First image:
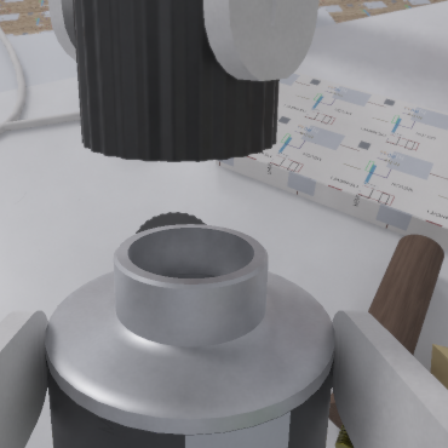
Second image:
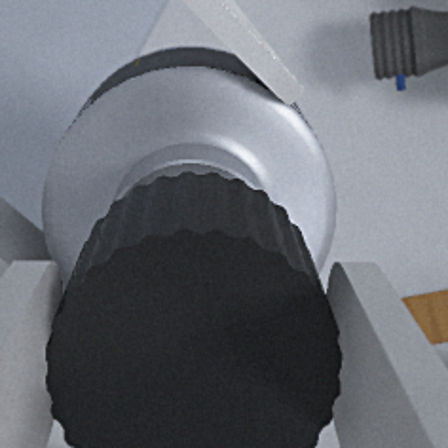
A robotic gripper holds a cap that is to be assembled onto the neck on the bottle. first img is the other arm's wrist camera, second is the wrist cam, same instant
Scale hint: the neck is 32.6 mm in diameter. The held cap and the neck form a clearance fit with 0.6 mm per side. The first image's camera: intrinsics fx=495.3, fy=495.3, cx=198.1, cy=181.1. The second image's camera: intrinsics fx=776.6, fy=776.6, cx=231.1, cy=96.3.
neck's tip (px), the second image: [190, 242]
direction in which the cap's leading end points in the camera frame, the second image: [-0.04, -0.17, 0.98]
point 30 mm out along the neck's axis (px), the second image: [189, 317]
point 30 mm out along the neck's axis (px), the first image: [191, 107]
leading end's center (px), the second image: [195, 286]
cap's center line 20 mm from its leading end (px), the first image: [178, 32]
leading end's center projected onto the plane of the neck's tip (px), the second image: [195, 231]
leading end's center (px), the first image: [180, 138]
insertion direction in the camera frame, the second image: [-0.05, -0.19, 0.98]
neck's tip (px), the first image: [191, 250]
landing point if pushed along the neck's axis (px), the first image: [180, 251]
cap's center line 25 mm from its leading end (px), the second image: [194, 368]
